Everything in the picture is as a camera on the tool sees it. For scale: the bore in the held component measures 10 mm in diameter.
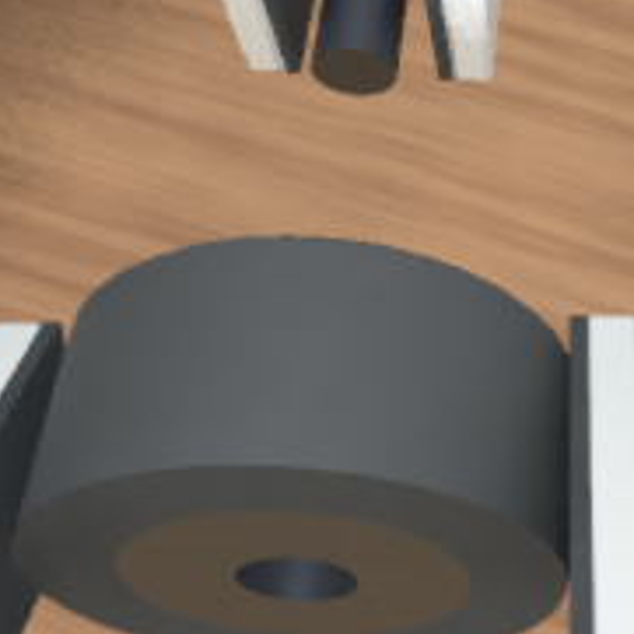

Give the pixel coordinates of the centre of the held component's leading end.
x=328, y=366
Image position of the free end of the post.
x=353, y=72
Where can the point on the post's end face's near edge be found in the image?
x=357, y=49
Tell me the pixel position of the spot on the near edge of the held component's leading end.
x=349, y=234
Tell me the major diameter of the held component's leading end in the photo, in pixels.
500 px
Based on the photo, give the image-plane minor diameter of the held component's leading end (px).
234 px
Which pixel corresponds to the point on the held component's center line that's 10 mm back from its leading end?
x=313, y=470
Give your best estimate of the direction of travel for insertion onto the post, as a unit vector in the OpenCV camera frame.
[0.03, -0.85, 0.52]
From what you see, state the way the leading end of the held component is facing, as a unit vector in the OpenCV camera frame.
[0.00, -0.78, 0.63]
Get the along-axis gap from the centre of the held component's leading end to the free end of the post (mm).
31.6 mm
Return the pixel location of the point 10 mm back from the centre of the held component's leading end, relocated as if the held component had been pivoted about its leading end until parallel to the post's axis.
x=312, y=475
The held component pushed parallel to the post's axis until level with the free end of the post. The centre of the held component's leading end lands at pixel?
x=371, y=74
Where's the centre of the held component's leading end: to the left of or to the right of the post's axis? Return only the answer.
Right
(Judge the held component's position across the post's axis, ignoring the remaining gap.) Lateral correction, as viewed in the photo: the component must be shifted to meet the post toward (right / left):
Left
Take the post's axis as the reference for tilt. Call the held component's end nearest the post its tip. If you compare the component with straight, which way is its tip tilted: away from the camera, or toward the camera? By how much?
Away from the camera, 8 degrees
